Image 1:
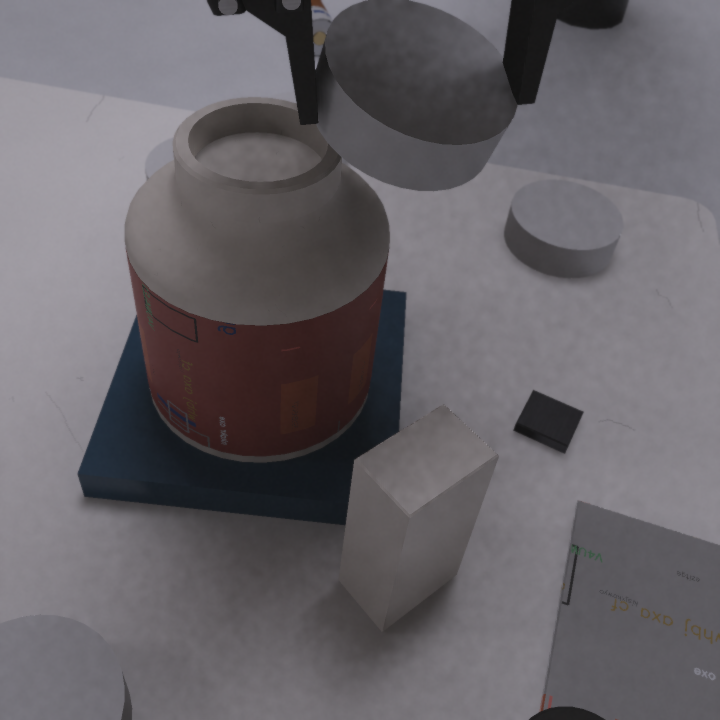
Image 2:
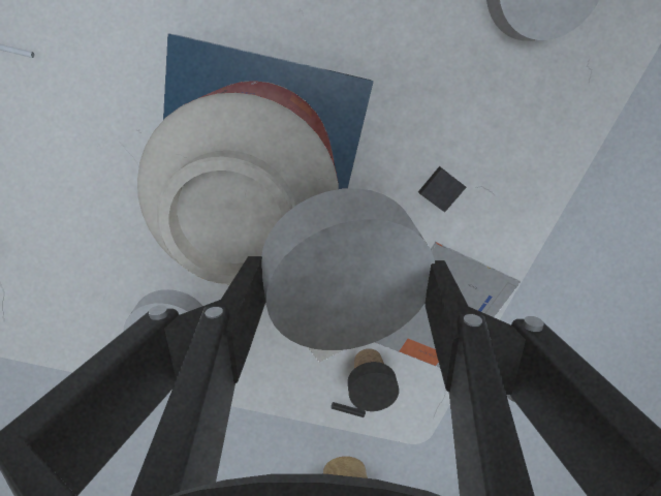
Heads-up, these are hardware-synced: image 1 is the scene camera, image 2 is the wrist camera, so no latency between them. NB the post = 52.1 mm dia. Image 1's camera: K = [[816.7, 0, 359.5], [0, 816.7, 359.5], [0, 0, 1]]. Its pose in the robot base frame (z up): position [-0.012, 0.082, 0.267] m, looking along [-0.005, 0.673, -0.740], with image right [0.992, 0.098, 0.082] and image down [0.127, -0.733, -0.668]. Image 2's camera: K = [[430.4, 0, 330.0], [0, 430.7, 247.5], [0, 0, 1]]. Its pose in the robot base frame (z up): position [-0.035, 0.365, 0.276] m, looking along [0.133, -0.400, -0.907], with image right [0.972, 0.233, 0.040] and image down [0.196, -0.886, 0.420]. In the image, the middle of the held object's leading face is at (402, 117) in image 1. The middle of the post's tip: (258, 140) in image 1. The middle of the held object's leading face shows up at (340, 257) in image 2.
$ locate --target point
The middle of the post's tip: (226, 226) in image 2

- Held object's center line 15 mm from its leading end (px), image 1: (419, 78)
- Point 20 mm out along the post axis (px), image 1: (257, 80)
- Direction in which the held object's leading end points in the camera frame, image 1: [-0.28, 0.49, 0.83]
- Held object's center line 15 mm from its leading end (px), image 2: (350, 284)
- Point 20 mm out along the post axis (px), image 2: (216, 248)
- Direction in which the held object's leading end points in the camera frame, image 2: [-0.21, -0.60, 0.77]
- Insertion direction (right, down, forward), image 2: [-0.04, -0.42, 0.91]
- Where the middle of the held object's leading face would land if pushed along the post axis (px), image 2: (338, 243)
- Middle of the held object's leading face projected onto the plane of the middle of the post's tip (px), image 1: (397, 153)

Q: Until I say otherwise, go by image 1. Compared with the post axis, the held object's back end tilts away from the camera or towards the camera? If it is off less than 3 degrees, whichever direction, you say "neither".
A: Towards

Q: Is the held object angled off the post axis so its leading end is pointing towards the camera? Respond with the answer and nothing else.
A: No

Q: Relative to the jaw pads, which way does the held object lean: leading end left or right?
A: Left

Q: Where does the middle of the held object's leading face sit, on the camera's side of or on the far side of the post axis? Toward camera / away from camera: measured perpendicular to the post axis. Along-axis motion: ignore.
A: Camera's side

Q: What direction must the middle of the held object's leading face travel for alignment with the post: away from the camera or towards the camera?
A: Away

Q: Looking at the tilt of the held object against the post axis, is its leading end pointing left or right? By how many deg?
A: Left, 12 degrees

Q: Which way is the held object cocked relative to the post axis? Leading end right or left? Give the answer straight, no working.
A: Left

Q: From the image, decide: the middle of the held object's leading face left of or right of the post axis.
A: Right

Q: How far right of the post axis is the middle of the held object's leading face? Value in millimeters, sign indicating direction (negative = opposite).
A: 43.0
